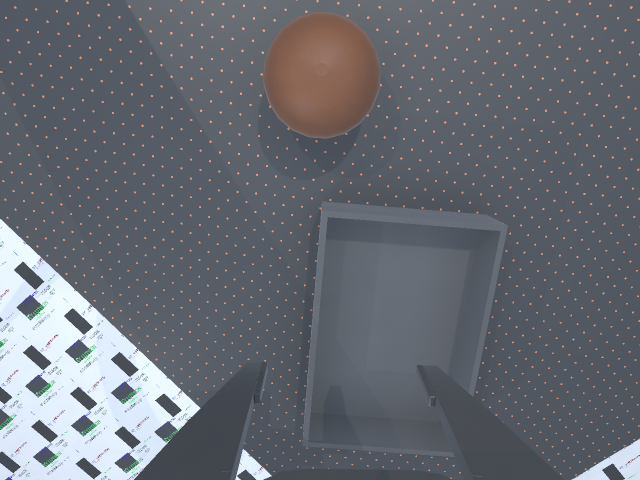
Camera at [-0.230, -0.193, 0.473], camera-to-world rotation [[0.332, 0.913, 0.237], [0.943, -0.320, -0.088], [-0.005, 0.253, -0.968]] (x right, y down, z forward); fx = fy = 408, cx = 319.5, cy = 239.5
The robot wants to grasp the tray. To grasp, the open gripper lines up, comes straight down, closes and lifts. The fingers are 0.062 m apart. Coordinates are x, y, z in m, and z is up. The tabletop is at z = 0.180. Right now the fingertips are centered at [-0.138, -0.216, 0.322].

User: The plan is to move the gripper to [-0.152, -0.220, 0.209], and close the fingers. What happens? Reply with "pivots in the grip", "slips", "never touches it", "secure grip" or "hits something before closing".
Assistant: secure grip

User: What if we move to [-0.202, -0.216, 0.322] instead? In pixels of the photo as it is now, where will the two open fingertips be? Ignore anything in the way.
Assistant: [206, 224] and [369, 227]

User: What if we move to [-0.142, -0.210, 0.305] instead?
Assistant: [281, 334] and [418, 337]

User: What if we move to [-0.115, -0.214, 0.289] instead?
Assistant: [297, 368] and [418, 370]

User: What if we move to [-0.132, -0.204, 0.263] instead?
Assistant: [305, 311] and [417, 313]

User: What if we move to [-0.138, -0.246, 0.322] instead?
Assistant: [202, 386] and [348, 389]

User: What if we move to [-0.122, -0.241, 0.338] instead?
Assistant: [218, 441] and [375, 444]

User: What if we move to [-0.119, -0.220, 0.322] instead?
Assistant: [275, 407] and [419, 409]

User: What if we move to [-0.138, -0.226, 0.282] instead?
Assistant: [260, 328] and [380, 330]
